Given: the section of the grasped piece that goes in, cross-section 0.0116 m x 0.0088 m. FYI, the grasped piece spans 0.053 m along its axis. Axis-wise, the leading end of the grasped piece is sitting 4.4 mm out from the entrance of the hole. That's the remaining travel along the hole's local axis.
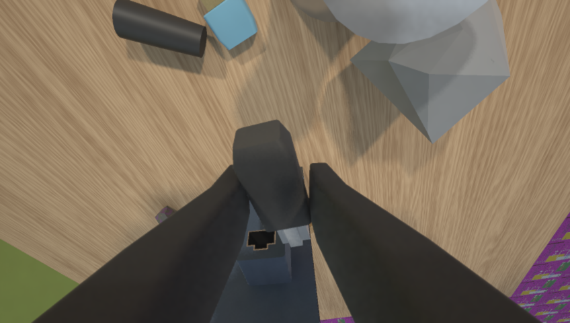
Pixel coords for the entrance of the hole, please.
(261, 237)
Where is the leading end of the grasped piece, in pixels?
(296, 234)
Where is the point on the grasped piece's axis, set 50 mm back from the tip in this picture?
(260, 143)
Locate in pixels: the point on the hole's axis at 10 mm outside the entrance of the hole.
(256, 223)
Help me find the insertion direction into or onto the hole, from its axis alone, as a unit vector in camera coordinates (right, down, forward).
[0.14, 0.77, 0.62]
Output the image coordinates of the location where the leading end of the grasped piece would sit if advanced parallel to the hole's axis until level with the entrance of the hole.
(297, 240)
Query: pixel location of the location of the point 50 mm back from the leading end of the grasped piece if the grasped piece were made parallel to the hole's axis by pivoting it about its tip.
(278, 137)
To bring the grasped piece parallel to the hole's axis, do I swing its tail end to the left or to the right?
right
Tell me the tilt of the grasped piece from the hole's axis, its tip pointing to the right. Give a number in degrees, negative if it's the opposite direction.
6
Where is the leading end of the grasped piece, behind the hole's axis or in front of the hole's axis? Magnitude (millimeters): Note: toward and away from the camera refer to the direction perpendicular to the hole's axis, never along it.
in front, 6.9 mm
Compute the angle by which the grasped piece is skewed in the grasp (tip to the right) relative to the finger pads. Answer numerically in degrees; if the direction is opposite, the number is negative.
14
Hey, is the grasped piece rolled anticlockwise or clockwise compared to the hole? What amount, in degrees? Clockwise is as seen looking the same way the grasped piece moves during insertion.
anticlockwise, 1 degree
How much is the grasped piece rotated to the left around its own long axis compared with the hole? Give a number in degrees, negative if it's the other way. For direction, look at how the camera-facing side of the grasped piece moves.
-1
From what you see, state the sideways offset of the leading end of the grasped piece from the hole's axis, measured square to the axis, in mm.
16.5 mm
